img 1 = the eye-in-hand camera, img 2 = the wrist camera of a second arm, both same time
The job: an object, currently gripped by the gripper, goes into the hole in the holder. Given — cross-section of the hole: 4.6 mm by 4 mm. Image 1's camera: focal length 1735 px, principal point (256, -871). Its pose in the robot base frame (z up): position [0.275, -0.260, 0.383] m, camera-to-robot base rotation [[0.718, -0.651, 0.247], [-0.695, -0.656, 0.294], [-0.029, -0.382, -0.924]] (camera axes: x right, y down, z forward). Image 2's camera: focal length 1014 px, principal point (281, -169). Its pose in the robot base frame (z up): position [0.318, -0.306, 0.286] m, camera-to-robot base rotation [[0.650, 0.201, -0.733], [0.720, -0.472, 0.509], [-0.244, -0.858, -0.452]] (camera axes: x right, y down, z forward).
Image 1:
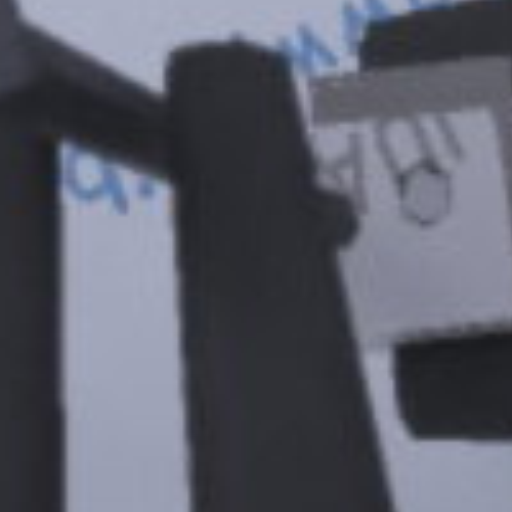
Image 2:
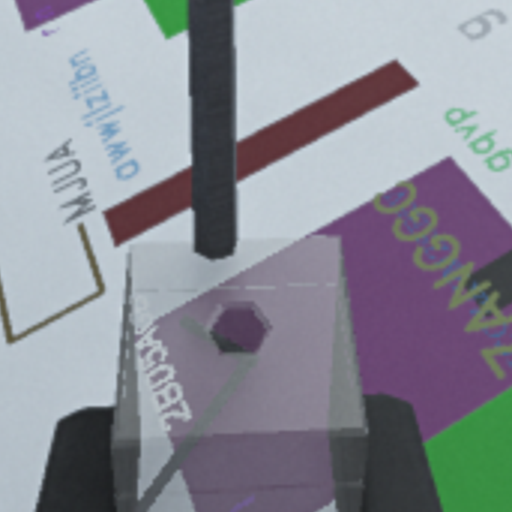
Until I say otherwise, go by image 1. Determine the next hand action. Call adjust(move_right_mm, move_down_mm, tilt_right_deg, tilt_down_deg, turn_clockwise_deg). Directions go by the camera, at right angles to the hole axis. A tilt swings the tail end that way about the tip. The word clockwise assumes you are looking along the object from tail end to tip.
adjust(7.3, -2.4, 10, -1, 20)

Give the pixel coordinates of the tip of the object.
(338, 223)

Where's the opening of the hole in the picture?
(425, 190)

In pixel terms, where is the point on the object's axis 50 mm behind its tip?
(184, 151)

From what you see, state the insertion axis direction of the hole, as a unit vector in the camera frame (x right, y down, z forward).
[0.05, 0.61, 0.79]

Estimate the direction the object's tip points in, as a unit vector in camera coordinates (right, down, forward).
[0.22, 0.58, 0.78]

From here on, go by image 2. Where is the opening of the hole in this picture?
(237, 327)

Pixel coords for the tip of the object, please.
(215, 247)

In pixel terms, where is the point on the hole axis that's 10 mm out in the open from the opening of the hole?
(238, 239)

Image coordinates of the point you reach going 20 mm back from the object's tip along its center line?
(212, 38)

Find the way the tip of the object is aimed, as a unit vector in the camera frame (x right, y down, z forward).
[0.00, 0.96, 0.29]

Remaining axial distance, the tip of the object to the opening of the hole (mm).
0.5 mm

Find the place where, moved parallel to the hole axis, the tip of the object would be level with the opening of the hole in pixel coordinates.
(215, 250)

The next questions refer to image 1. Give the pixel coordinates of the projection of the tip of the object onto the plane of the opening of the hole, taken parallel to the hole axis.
(338, 224)
